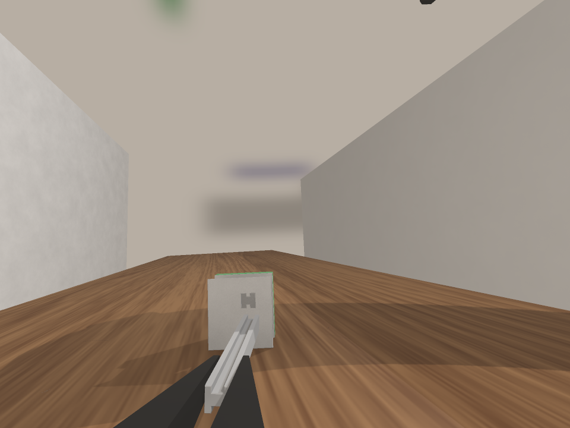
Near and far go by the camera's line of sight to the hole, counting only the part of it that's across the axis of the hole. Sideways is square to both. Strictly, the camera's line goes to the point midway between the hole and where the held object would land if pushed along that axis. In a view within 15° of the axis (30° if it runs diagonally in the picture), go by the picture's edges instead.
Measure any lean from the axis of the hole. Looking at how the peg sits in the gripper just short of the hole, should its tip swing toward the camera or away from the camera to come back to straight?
Its tip should swing 4° away from the camera.
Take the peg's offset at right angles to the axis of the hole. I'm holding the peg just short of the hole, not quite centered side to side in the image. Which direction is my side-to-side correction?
Leftward.
